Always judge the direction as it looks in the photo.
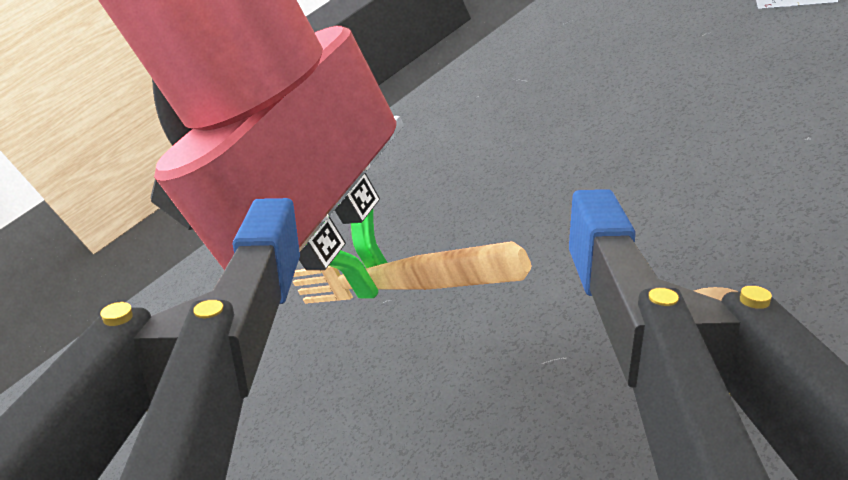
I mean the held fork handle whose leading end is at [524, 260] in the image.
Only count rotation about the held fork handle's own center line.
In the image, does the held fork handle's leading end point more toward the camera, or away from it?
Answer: toward

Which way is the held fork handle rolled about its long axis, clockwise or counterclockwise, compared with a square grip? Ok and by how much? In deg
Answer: clockwise, 11.1°

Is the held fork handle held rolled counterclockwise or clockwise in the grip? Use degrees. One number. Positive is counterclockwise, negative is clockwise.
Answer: -11.1
